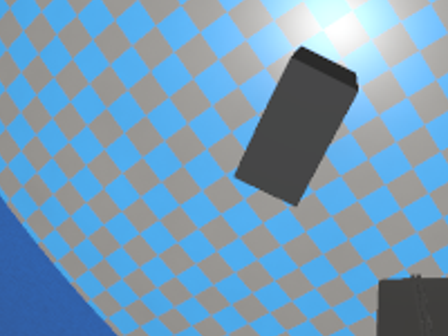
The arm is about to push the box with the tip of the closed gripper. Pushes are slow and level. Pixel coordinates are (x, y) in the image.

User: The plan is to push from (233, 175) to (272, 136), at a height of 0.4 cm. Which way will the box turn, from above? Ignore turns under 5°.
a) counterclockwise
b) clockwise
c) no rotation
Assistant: c
